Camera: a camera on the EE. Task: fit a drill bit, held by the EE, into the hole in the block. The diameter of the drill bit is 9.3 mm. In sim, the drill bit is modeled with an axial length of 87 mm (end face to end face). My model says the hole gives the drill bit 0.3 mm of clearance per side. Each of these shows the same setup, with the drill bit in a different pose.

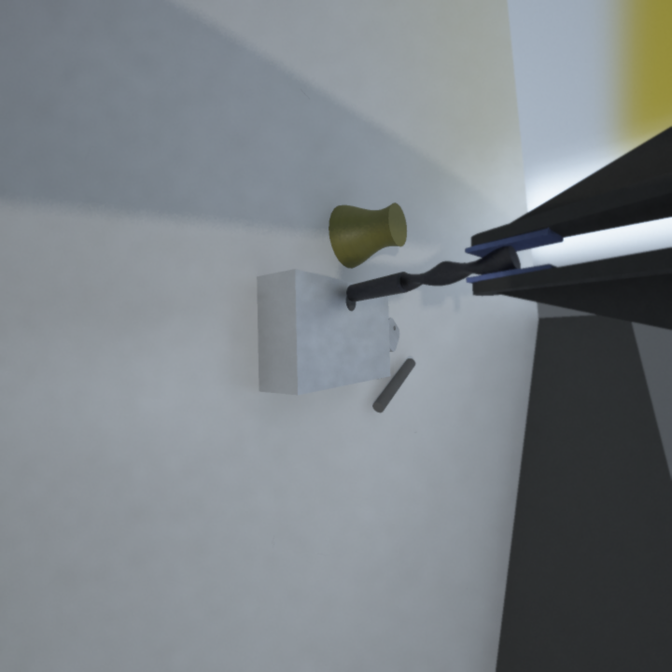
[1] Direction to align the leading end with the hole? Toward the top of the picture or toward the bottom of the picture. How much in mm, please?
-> down, 4 mm
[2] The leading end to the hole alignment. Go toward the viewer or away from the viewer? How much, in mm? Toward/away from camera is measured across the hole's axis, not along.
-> 0 mm
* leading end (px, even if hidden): (352, 293)
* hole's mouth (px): (351, 301)
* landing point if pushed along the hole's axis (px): (350, 293)

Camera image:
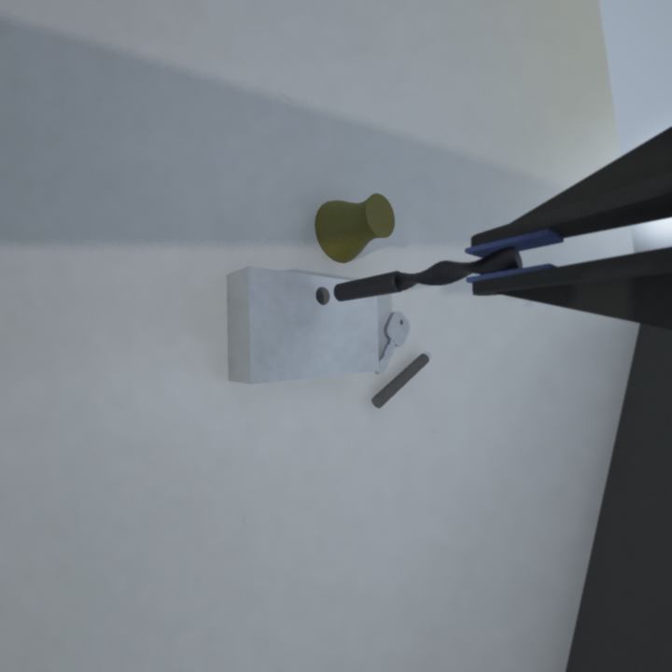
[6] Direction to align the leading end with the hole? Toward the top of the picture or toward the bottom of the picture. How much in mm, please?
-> 0 mm
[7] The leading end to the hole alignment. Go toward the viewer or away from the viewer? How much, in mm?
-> 0 mm
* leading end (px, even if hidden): (339, 292)
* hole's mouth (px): (322, 295)
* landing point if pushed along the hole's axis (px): (322, 295)

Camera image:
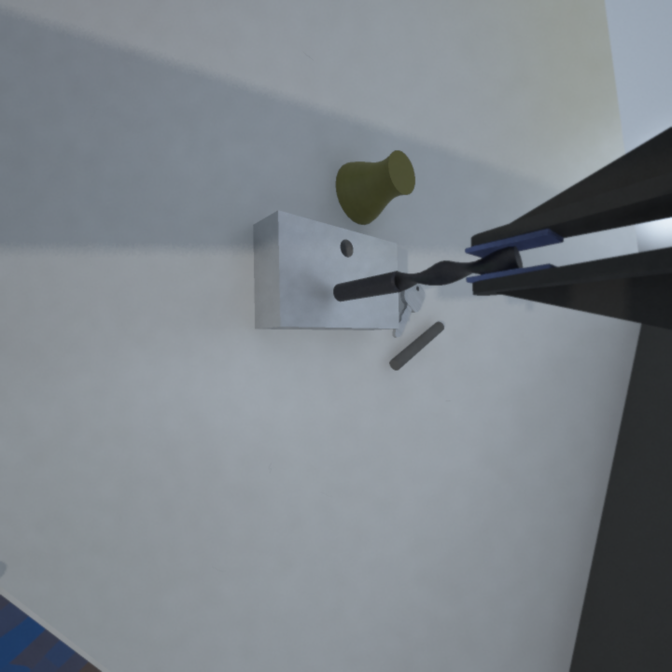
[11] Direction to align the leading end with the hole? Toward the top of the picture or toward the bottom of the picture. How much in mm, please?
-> up, 21 mm
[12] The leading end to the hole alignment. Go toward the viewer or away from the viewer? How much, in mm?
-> away, 19 mm
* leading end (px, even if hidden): (338, 292)
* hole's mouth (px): (346, 248)
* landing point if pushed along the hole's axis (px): (331, 294)

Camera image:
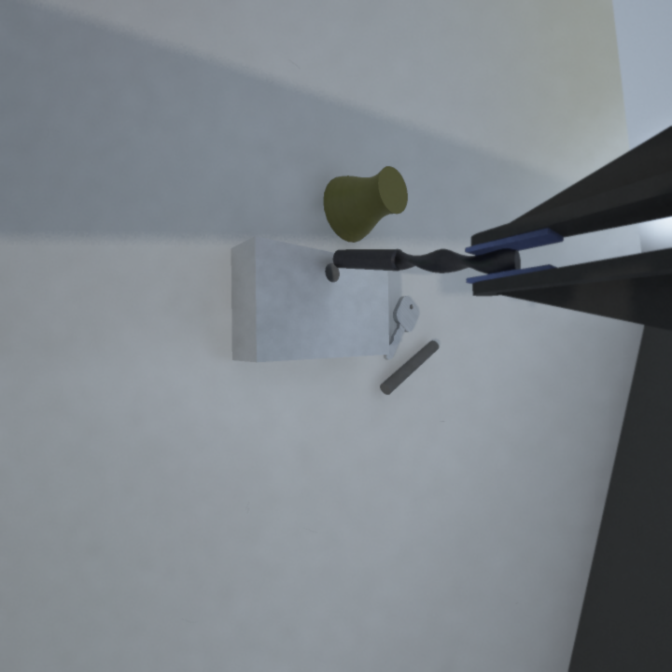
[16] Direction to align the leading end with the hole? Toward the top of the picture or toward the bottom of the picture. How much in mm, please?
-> down, 6 mm
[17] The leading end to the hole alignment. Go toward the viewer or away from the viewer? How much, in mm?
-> toward, 3 mm
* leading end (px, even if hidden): (338, 258)
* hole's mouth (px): (332, 272)
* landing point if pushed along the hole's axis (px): (333, 260)

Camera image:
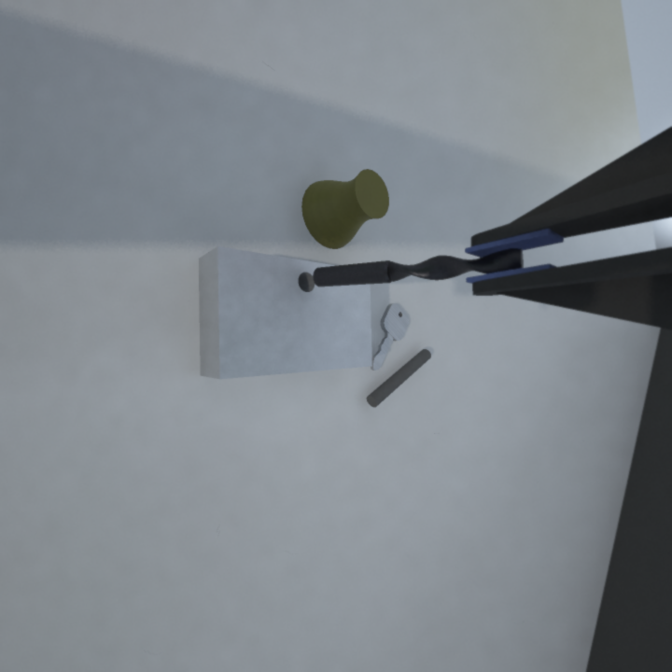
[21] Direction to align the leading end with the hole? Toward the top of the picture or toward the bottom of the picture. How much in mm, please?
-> down, 1 mm
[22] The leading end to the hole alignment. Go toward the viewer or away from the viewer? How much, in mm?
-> toward, 3 mm
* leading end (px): (317, 277)
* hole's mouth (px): (306, 282)
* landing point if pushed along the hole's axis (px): (310, 279)

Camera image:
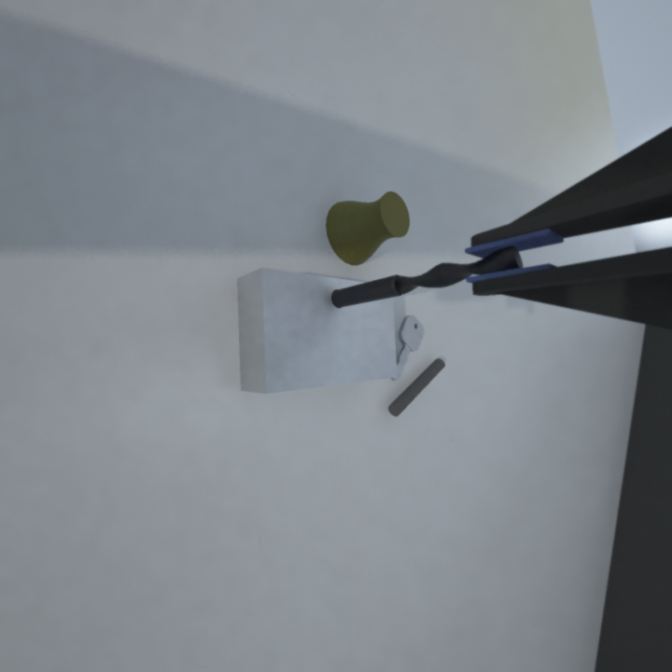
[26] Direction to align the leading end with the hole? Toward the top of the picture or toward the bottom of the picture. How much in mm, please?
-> 0 mm
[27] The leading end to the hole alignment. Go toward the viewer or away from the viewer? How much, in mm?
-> 0 mm
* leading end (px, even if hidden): (339, 298)
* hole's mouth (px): (338, 298)
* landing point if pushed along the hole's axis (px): (338, 298)

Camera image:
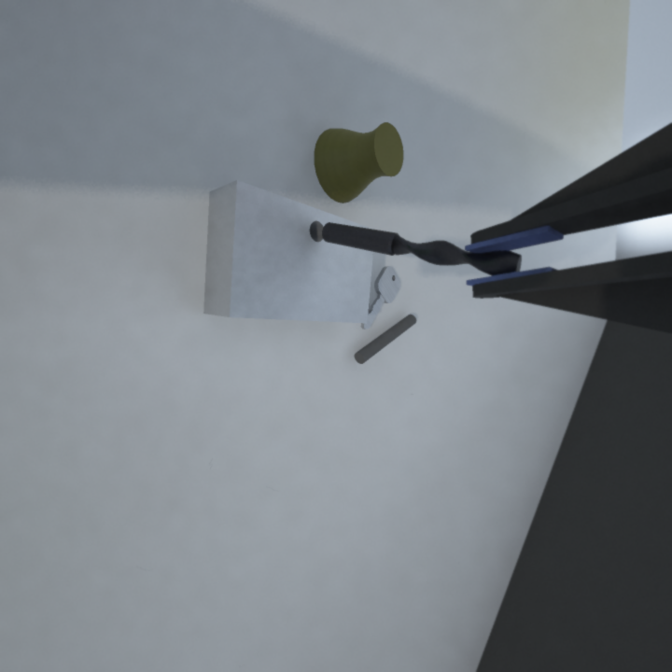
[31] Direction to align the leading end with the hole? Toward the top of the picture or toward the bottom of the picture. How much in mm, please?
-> up, 1 mm
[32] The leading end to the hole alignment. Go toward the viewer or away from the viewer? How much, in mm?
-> toward, 1 mm
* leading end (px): (327, 232)
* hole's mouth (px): (317, 231)
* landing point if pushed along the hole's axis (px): (319, 233)

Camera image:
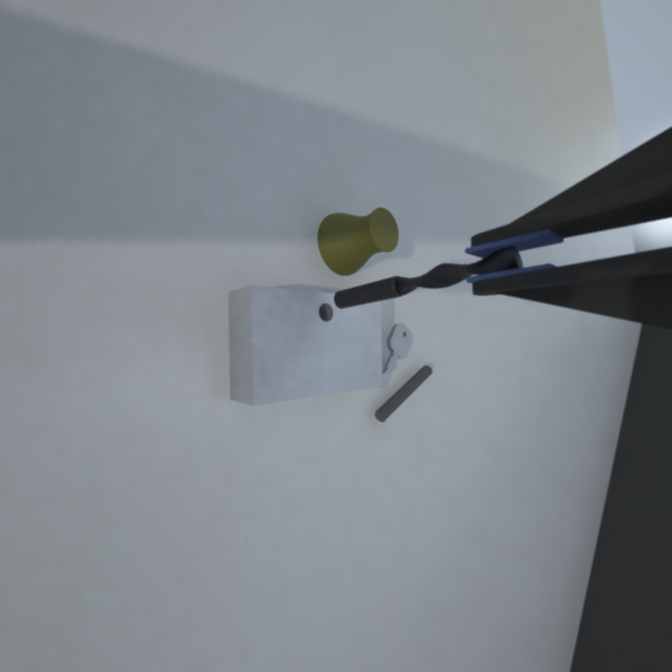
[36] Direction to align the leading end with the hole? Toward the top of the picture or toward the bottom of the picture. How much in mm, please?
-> down, 5 mm
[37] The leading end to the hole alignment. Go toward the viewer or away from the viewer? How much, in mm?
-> toward, 1 mm
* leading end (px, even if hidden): (339, 300)
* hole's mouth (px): (326, 312)
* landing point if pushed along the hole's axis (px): (326, 302)
